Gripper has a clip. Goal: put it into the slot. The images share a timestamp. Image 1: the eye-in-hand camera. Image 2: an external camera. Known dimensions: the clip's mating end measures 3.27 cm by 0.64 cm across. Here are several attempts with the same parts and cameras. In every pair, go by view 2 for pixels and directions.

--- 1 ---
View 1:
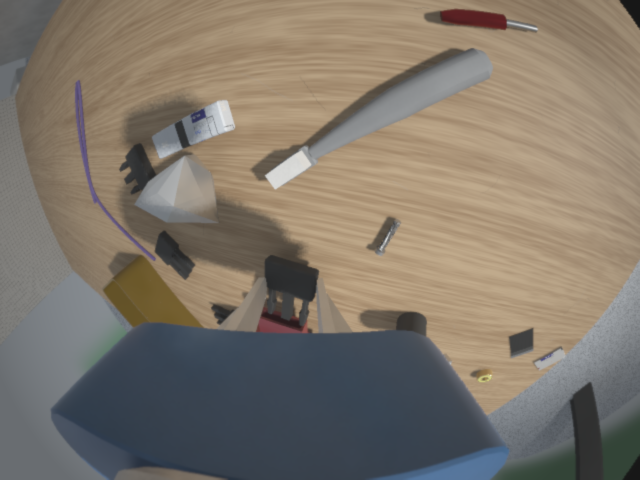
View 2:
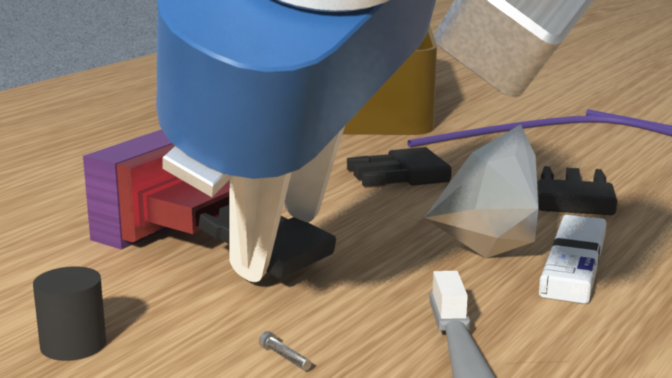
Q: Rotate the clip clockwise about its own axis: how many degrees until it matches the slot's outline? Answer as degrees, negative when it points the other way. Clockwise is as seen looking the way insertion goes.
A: -2.4
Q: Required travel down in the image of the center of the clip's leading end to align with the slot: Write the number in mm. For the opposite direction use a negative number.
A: -1.9
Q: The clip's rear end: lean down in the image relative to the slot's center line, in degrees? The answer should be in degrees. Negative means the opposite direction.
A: 10.8
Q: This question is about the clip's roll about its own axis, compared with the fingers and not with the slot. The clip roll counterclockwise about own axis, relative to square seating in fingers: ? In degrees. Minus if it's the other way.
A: -22.0
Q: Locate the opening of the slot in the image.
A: (221, 207)
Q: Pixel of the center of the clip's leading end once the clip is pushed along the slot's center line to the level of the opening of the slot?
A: (214, 210)
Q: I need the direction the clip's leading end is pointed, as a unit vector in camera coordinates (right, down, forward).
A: [-0.79, -0.37, 0.49]

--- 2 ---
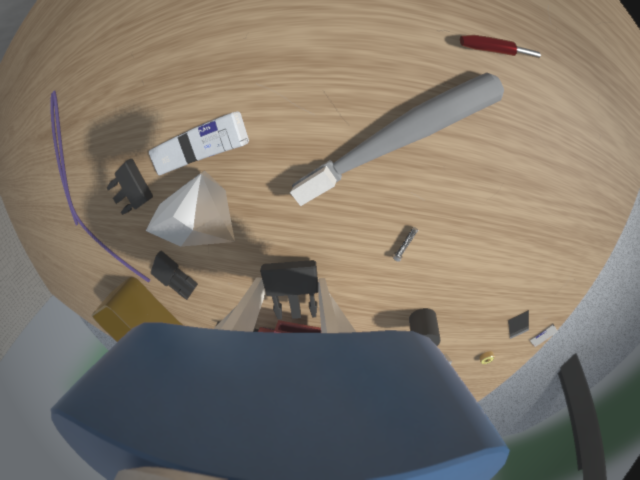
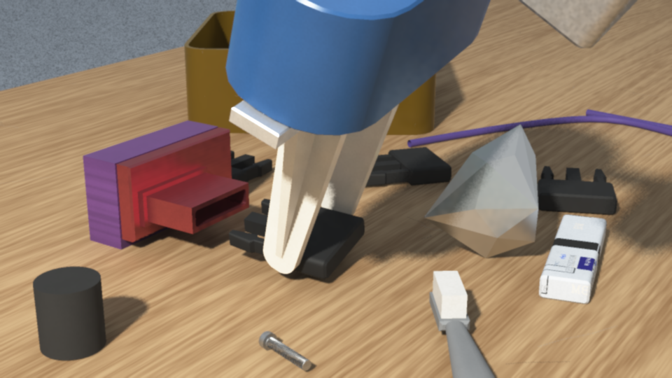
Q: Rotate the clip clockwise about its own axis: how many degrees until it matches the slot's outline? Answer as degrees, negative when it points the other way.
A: 12.0
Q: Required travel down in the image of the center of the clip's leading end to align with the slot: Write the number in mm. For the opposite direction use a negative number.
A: -2.9
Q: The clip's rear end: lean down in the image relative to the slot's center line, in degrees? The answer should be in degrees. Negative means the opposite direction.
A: 0.8
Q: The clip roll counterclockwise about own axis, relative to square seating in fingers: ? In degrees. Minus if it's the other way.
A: -0.3
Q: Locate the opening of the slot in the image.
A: (221, 207)
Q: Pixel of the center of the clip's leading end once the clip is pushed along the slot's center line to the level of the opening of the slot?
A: (226, 215)
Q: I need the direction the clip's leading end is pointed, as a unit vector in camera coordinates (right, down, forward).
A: [-0.89, -0.22, 0.40]

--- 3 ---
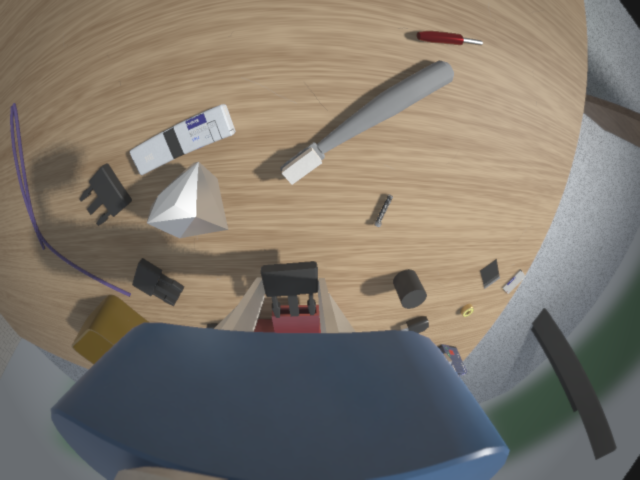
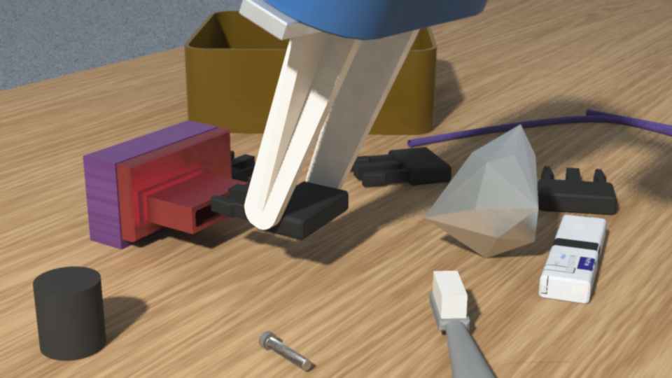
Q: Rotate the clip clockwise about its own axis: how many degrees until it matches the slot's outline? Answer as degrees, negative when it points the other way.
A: 2.5
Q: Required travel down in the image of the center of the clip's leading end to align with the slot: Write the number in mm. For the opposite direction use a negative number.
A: 7.3
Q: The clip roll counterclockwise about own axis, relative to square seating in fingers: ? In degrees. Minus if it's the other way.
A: 4.3
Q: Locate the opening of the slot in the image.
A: (221, 207)
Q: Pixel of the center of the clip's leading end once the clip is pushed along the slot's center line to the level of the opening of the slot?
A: (221, 190)
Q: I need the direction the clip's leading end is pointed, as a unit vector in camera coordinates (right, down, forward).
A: [-0.85, -0.19, 0.48]

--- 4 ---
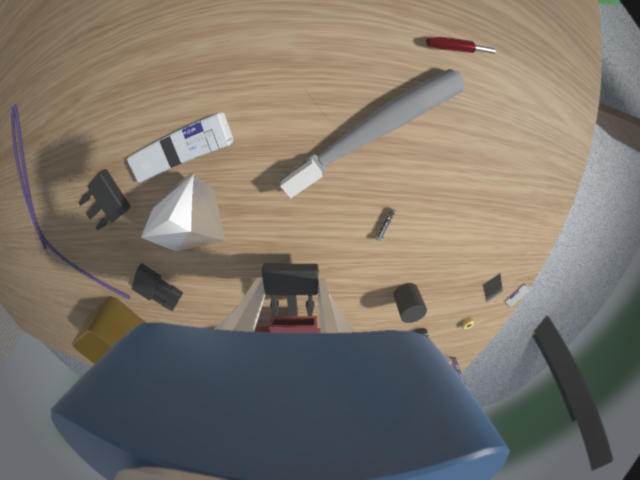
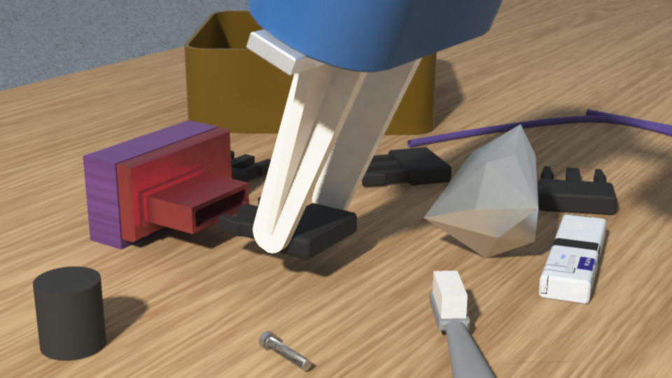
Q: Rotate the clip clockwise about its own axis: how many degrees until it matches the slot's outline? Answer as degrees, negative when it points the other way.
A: 0.0
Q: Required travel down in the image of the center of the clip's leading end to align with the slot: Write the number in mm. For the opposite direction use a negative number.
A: 0.0
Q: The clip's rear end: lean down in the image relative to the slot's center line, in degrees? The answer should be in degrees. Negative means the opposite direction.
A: 0.0
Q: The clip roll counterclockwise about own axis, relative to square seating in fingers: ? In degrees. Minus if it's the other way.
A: 0.0
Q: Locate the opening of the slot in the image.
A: (221, 207)
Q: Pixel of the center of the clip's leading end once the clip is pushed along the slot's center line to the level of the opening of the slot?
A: (221, 207)
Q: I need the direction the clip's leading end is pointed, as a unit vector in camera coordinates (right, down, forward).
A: [-0.83, -0.19, 0.52]

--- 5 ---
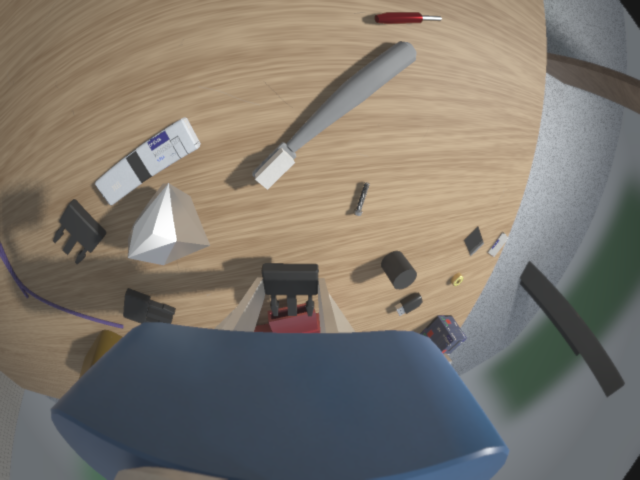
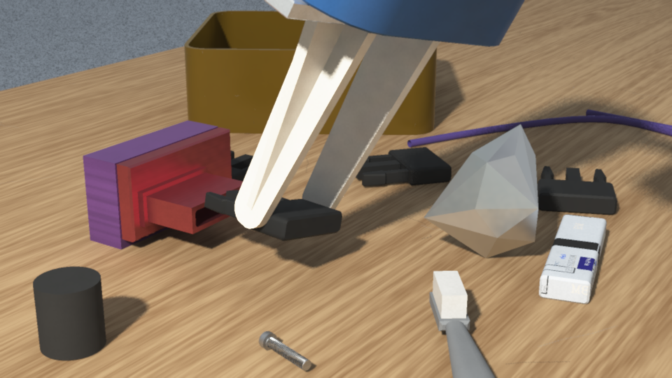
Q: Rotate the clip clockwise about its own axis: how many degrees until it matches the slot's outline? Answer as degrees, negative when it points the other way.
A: -11.8
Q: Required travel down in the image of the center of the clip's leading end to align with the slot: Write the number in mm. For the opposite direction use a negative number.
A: 5.2
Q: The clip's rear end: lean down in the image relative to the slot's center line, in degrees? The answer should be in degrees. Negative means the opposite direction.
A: 3.8
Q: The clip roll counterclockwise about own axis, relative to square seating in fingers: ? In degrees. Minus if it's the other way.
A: 0.0
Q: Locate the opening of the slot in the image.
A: (221, 207)
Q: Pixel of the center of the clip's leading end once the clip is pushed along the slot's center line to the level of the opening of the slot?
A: (219, 194)
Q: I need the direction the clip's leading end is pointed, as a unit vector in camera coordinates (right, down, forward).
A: [-0.77, -0.24, 0.59]

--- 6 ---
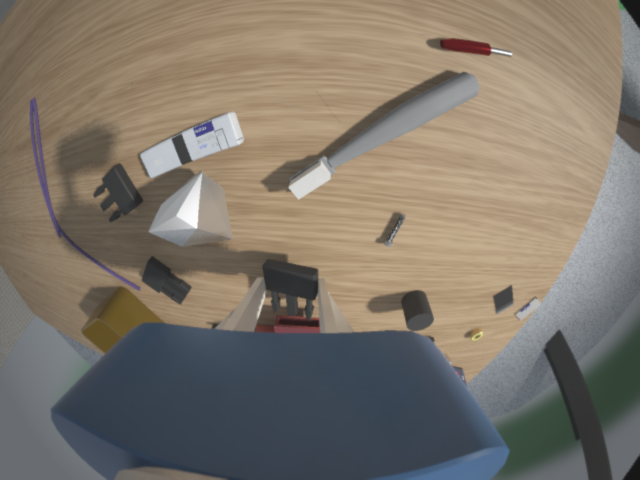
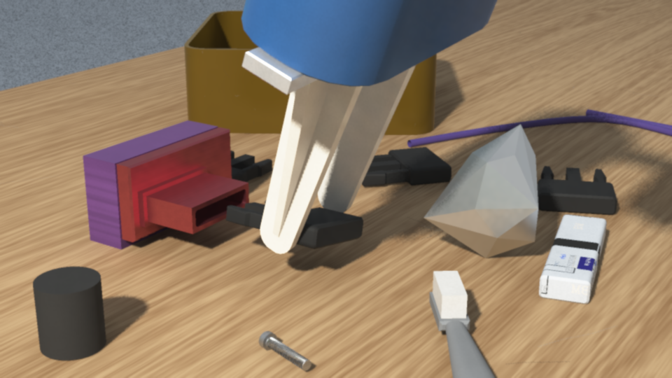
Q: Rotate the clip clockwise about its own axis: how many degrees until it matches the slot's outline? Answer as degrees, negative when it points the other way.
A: -11.8
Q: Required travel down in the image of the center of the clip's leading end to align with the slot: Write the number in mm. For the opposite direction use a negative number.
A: 1.9
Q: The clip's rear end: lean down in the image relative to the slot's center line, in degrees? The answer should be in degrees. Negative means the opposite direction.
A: 0.0
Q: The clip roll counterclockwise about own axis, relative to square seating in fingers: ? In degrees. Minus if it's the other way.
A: -16.6
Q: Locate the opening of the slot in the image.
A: (221, 207)
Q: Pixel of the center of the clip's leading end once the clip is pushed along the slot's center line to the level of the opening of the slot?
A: (227, 204)
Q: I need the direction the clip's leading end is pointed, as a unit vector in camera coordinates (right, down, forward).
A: [-0.83, -0.19, 0.52]
